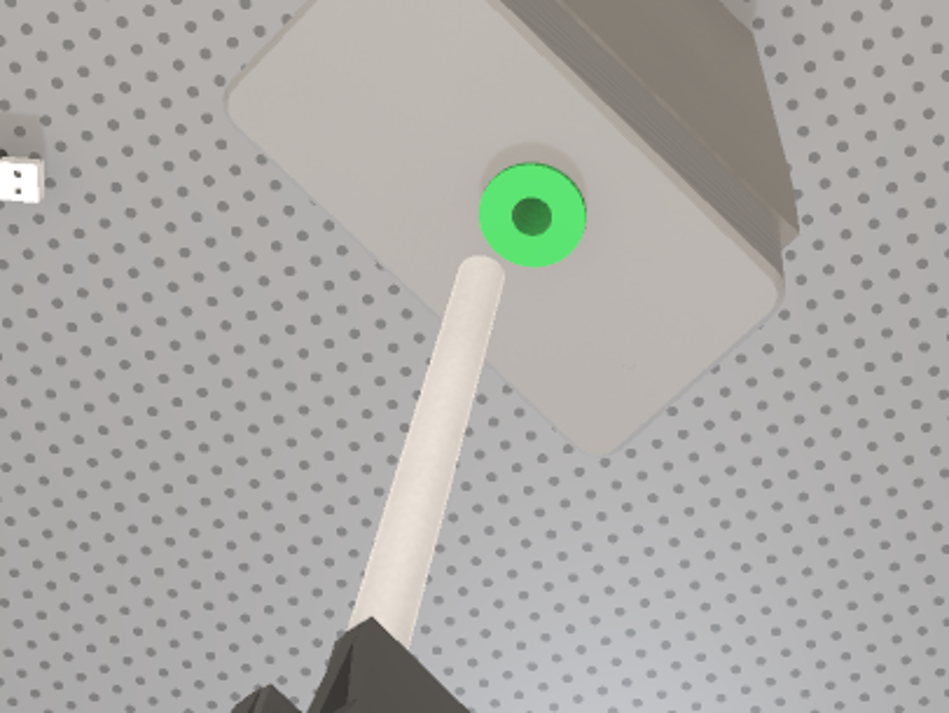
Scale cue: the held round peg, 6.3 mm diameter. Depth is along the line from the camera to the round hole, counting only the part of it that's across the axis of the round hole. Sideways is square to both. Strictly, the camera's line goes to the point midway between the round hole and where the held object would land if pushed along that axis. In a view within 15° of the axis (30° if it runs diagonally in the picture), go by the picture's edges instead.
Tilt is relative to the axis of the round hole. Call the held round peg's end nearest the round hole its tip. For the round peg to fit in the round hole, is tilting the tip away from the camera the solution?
Yes

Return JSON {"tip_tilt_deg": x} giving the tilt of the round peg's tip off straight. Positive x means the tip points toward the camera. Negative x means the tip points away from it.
{"tip_tilt_deg": 16.2}

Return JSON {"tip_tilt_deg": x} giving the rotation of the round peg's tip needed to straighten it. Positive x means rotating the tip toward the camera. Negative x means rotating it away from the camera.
{"tip_tilt_deg": -16.2}

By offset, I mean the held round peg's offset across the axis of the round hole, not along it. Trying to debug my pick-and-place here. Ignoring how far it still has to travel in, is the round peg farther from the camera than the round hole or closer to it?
Closer

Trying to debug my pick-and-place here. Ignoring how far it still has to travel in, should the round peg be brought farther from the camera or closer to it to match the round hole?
Farther

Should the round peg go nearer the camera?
No

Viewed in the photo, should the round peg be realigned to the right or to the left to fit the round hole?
Right
